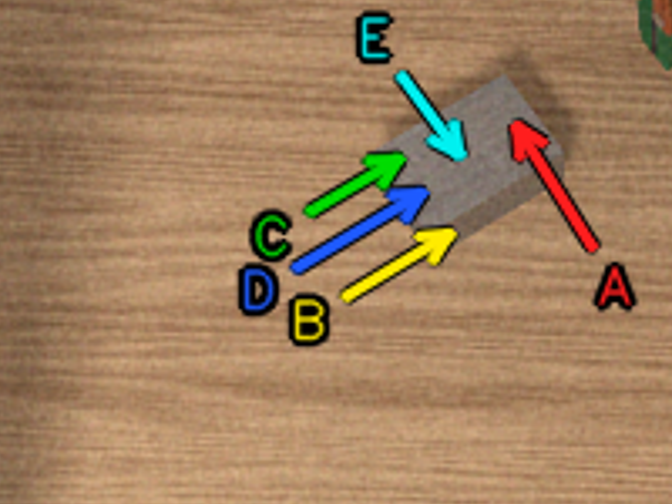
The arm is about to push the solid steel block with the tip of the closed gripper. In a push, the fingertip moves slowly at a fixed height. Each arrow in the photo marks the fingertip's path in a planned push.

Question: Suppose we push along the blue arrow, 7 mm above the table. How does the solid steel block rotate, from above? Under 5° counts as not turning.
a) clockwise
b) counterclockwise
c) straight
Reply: c
